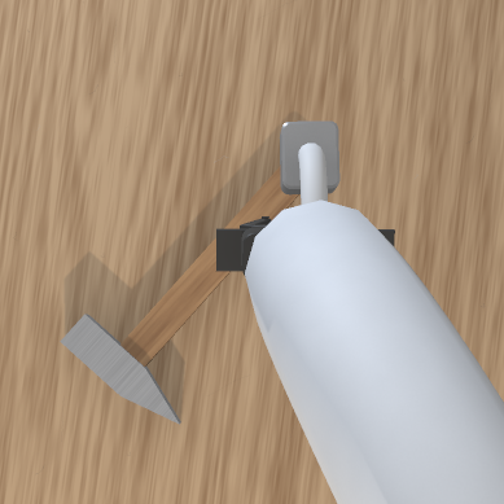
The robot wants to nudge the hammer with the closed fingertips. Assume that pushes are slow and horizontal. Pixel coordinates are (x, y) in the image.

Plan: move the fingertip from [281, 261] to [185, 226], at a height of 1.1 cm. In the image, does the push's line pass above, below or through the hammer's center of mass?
Above it

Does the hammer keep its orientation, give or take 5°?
No.
